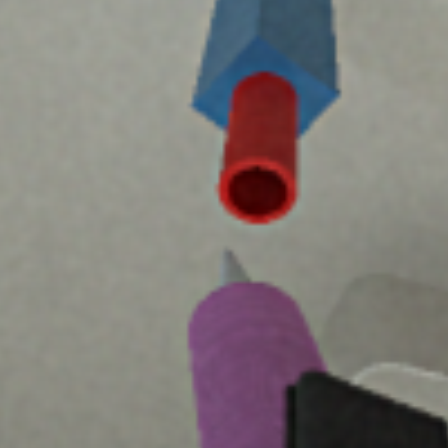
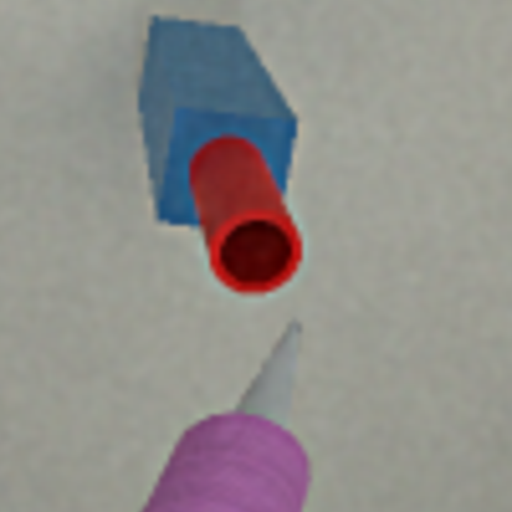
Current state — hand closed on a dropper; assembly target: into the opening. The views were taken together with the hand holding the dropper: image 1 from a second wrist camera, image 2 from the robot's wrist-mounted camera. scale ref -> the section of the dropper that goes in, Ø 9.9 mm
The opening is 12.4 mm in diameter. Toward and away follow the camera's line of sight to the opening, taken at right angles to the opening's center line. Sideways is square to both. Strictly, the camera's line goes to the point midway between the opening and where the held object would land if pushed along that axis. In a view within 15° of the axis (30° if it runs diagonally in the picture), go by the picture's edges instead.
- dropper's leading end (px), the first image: (227, 254)
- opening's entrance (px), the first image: (257, 191)
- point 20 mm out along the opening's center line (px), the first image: (253, 242)
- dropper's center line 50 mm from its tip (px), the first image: (252, 351)
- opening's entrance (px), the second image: (256, 252)
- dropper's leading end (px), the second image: (295, 326)
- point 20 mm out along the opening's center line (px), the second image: (272, 299)
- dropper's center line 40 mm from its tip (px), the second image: (244, 461)
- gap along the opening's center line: 22.9 mm
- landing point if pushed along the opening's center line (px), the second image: (274, 270)
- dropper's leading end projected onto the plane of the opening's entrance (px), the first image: (234, 195)
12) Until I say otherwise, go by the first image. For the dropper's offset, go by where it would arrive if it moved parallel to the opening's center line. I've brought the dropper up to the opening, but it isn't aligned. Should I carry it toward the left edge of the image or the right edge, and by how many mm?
The right edge, 4.6 mm
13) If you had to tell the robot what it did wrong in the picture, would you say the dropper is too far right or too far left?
I'd say it's too far left.
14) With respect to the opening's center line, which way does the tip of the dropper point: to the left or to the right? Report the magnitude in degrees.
left, 6°
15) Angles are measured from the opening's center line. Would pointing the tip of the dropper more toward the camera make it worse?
No
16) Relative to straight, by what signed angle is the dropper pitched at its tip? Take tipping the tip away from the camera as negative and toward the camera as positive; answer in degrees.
-17°
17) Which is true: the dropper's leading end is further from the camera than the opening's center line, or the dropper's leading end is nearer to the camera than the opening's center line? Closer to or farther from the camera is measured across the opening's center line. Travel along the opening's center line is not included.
further
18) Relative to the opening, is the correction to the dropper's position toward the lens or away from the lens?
Toward the lens
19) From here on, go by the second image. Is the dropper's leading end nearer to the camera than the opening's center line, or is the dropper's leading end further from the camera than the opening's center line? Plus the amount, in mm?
further, 4.5 mm
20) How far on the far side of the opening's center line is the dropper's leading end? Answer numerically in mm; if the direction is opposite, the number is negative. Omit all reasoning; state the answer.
+4.5
